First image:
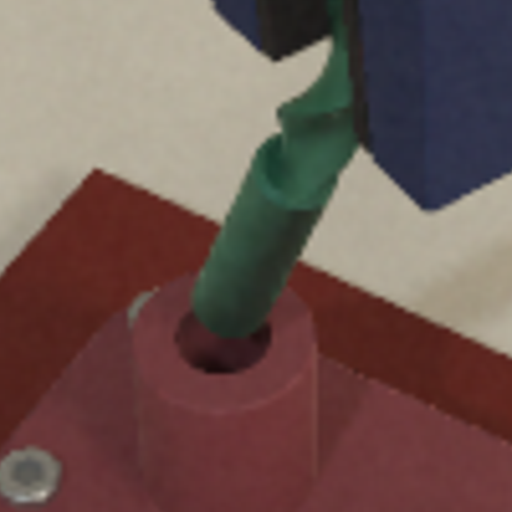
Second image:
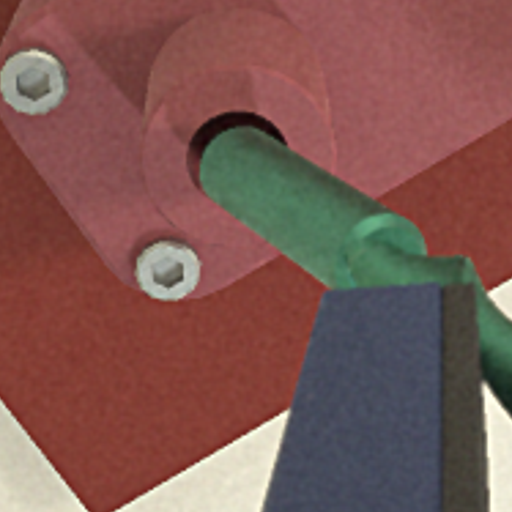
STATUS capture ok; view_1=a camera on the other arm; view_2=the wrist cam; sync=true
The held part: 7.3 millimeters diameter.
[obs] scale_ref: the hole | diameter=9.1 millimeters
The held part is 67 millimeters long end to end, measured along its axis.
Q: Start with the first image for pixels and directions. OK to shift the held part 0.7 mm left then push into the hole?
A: No. Swing the held part's tail end 12 degrees left and 17 degrees away from the camera, pivoting on its leading end. Then make that move, and guide it straight in.
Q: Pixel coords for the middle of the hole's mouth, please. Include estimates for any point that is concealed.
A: x=223, y=336
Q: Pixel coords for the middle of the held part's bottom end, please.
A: x=229, y=304
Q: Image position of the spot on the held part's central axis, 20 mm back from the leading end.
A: x=272, y=217
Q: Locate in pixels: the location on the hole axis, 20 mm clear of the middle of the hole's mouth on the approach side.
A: x=215, y=195
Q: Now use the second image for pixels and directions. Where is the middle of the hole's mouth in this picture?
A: x=238, y=159
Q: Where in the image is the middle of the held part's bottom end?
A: x=237, y=166
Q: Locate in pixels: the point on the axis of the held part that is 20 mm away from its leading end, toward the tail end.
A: x=328, y=227
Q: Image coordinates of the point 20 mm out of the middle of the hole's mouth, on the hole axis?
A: x=239, y=242
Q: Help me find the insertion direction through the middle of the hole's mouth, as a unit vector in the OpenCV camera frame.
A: [-0.16, -0.31, 0.94]
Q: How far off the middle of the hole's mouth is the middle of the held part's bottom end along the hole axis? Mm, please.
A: 4.2 mm
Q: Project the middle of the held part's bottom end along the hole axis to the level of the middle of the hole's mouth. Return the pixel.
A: x=237, y=150
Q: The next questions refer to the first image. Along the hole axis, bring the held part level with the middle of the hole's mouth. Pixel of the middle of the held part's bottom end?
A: x=230, y=332
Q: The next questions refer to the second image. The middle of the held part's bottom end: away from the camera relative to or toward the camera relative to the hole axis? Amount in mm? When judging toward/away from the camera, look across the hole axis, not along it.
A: 0.8 mm toward
